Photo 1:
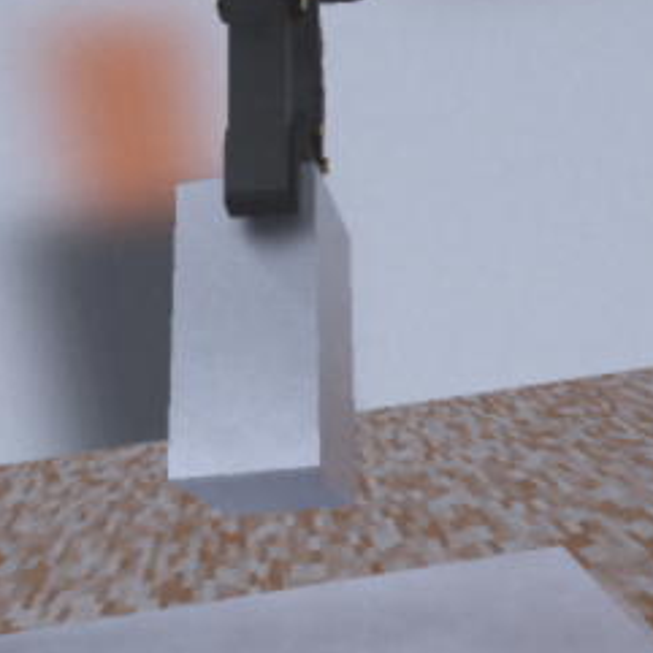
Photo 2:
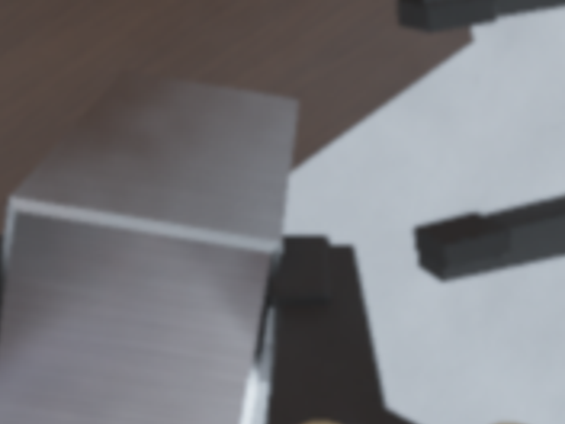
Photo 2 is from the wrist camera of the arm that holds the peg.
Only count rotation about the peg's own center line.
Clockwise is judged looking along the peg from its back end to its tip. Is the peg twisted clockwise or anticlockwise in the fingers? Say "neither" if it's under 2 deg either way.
Clockwise

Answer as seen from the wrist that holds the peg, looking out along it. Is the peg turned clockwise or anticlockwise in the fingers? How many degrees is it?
Clockwise, 10 deg

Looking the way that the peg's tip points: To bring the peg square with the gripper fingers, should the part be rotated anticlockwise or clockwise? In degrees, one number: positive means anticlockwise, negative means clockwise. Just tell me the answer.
10
